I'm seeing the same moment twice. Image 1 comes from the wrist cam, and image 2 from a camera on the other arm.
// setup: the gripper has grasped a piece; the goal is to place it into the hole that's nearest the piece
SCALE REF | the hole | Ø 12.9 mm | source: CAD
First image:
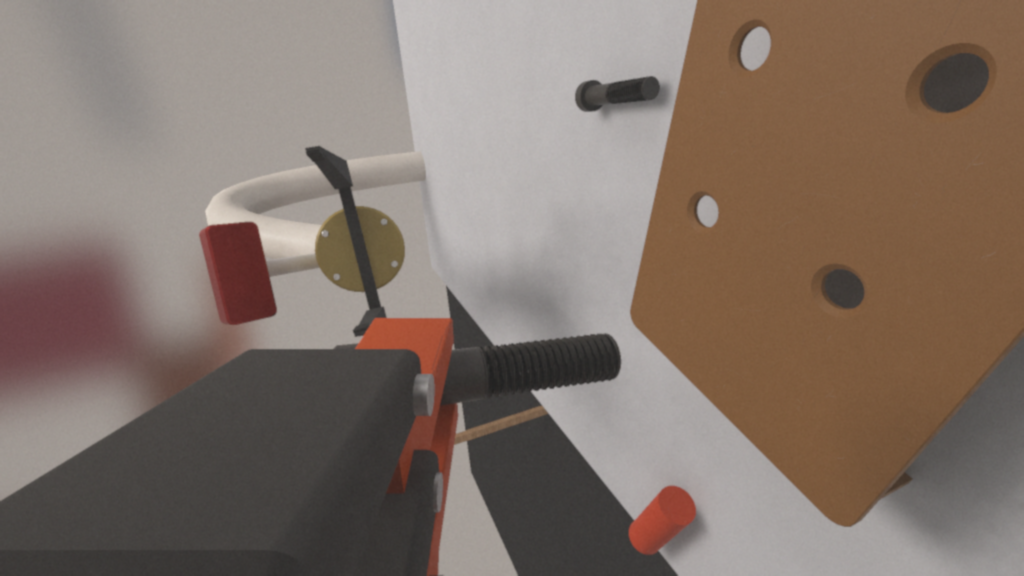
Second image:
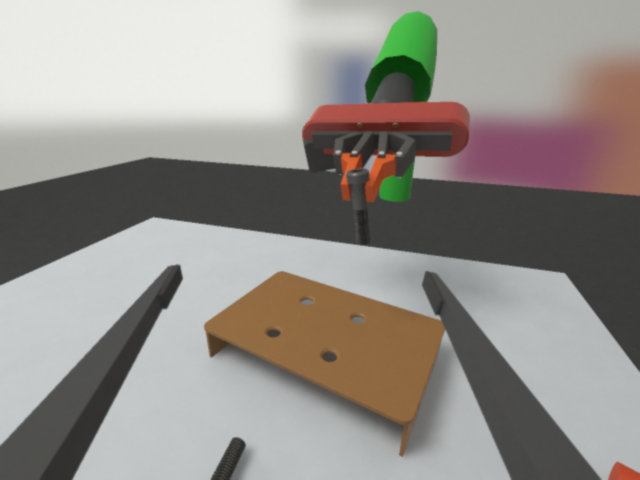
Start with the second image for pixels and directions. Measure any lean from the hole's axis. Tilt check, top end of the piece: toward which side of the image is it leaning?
Left
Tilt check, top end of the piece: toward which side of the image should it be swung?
Right
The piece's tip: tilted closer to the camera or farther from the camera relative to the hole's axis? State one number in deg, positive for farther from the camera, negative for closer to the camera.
+2.6
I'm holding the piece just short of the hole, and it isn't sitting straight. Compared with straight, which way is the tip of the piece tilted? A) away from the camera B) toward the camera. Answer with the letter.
A
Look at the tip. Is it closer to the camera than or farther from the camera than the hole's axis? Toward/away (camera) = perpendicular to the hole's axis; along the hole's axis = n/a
closer
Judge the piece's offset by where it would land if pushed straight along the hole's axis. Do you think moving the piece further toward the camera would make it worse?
Yes
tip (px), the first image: (609, 356)
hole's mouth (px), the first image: (837, 290)
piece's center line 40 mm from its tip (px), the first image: (450, 376)
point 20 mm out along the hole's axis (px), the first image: (791, 305)
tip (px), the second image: (363, 243)
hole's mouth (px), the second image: (358, 317)
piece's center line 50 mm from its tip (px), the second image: (358, 188)
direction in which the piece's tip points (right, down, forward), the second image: [0.13, 0.90, 0.42]
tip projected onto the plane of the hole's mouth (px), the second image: (357, 318)
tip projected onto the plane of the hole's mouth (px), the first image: (831, 288)
